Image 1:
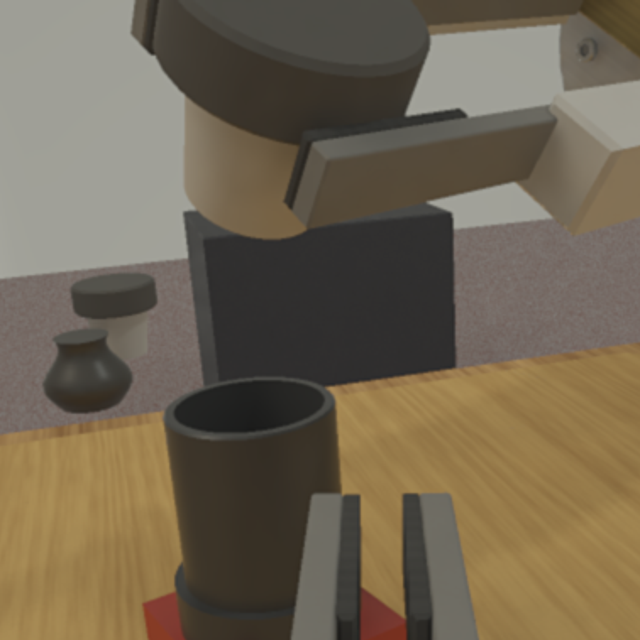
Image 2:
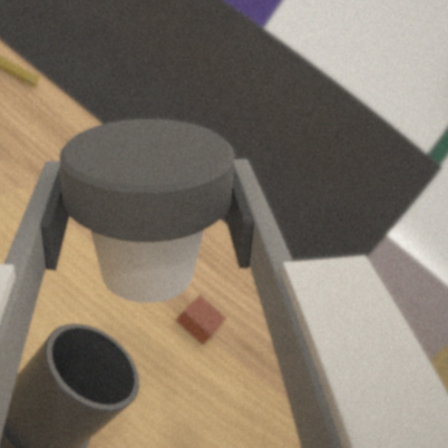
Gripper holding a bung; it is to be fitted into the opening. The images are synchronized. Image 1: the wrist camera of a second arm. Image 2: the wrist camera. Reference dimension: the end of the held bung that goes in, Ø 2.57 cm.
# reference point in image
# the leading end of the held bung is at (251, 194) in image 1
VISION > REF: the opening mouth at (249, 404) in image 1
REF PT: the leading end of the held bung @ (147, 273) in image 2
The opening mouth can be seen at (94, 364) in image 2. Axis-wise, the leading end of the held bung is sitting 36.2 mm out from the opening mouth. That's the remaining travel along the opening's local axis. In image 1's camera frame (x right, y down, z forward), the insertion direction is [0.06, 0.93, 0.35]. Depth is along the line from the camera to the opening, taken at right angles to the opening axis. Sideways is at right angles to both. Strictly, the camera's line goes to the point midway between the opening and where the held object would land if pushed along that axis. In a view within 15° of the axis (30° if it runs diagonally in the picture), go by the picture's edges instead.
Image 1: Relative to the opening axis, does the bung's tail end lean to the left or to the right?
right
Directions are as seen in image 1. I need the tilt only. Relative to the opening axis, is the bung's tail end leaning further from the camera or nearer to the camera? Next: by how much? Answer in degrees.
29° nearer
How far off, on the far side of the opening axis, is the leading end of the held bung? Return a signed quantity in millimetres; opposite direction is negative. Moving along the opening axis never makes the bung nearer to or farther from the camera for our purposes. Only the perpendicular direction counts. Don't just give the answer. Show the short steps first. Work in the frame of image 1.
Image 1: leading end at (251, 194), opening at (249, 404)
Image 2: leading end at (147, 273), opening at (94, 364)
Let g be the gap along the axis, d the offset away from image 1's camera, and s the offset to the right in image 1
s ≈ 3.7 mm
In image 1 it looks 32.3 mm out along the axis: 0.94 g + 0.34 d = 32.3
In image 2 it looks -5.3 mm across the axis (right is positive): 0.99 d - 0.12 s = -5.3
Solving: g = 36.1 mm, d = -4.9 mm
So: -4.9
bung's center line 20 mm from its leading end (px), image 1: (281, 78)
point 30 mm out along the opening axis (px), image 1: (231, 231)
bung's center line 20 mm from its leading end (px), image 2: (147, 200)
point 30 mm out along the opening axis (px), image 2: (154, 299)
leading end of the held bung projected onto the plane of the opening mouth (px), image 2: (74, 357)
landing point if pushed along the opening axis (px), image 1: (272, 412)
